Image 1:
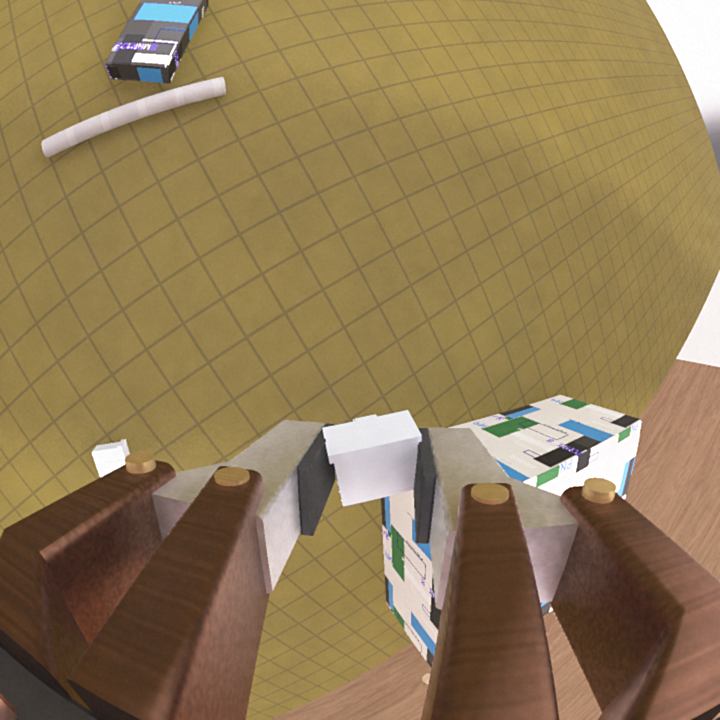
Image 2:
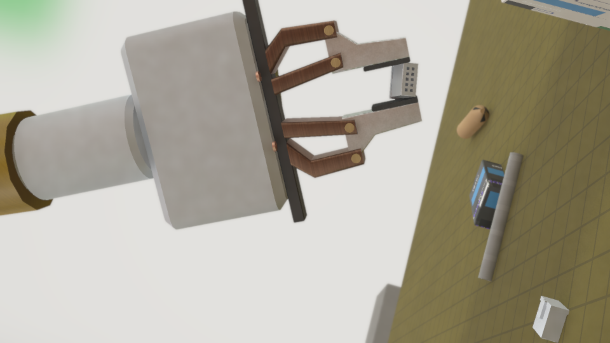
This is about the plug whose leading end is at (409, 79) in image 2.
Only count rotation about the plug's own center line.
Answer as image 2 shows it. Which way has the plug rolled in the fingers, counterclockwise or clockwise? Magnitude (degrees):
18 degrees clockwise

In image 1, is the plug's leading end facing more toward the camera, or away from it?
Away

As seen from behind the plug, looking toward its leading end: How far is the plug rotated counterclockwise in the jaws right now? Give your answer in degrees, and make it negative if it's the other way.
+18

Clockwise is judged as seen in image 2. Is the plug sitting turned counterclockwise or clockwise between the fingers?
Clockwise

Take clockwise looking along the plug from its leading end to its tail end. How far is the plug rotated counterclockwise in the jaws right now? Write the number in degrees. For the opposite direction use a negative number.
-18
